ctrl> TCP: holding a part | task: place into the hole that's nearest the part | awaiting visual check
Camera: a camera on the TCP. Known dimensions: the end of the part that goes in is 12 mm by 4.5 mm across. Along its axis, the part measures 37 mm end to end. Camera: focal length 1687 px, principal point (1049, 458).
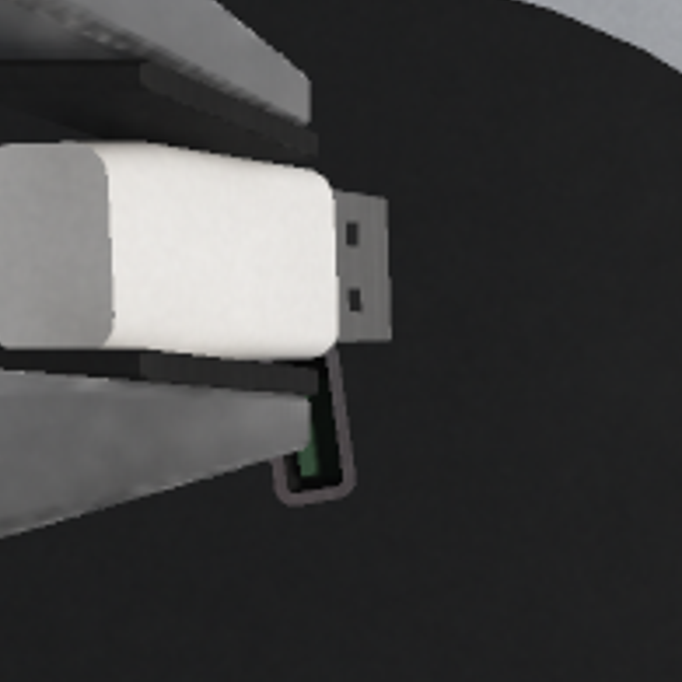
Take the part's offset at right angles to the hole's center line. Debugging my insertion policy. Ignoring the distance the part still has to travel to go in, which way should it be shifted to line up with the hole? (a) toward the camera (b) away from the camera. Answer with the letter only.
b
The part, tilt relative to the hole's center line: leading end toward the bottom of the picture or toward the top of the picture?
up
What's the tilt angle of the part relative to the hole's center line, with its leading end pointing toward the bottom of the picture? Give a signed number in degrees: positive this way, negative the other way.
-9.9
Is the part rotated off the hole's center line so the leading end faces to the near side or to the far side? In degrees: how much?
near side, 3.7 deg
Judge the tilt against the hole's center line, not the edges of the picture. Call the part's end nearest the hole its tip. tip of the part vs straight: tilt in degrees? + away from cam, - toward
-3.7°
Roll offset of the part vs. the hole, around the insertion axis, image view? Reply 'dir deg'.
cw 9.9
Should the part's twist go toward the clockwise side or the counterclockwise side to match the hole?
counterclockwise
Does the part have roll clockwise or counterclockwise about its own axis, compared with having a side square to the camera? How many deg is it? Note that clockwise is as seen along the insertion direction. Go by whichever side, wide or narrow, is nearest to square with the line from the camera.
counterclockwise, 4.3 deg
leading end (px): (365, 270)
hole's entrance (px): (307, 422)
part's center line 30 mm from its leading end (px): (124, 253)
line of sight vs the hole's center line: 25.5 deg
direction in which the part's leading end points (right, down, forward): [0.13, -0.07, 0.99]
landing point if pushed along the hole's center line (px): (434, 300)
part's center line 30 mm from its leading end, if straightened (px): (172, 187)
